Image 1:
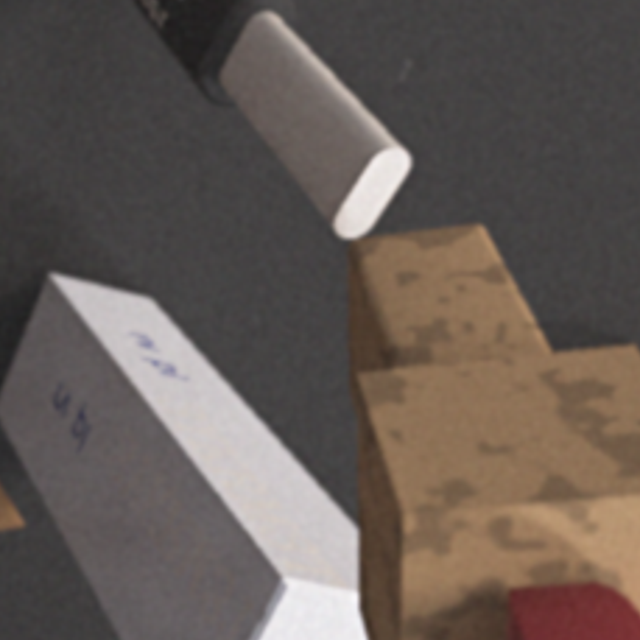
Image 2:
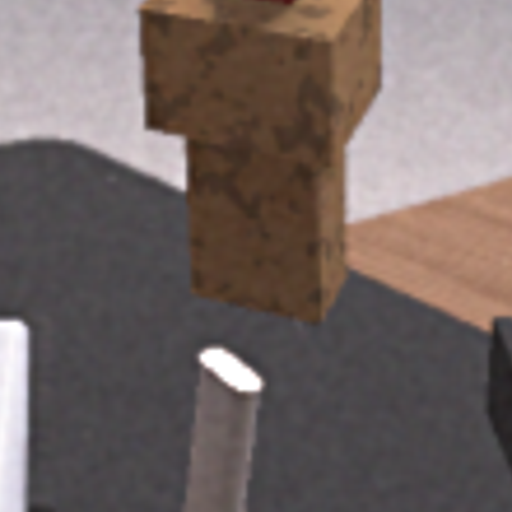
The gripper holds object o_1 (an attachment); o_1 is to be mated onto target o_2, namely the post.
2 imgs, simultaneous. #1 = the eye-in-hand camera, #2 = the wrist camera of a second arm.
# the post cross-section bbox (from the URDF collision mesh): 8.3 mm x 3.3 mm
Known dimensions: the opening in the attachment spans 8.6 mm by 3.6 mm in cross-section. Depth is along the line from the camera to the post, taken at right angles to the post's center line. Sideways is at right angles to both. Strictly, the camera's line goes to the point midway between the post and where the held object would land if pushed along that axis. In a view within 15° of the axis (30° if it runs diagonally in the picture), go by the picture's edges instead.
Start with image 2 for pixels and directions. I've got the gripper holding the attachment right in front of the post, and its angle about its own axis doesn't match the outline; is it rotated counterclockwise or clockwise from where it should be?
It's rotated 32.9° counterclockwise from where it should be.
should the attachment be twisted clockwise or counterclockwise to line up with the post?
clockwise
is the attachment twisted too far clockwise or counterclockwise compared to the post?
counterclockwise
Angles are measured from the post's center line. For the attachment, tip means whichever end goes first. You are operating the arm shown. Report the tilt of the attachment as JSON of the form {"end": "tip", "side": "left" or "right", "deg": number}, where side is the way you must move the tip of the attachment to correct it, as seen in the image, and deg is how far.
{"end": "tip", "side": "left", "deg": 7.2}
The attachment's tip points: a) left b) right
b
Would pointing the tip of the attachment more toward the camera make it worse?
No
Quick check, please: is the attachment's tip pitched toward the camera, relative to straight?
No
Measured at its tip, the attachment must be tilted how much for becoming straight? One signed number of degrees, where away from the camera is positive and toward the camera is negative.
-10.2°
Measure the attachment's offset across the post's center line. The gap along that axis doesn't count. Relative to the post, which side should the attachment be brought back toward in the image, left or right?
Left
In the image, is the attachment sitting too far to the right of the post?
Yes
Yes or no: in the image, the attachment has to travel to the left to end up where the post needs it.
Yes
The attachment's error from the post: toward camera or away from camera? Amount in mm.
Toward camera, 2.6 mm.
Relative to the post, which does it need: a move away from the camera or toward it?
away
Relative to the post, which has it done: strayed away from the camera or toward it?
toward
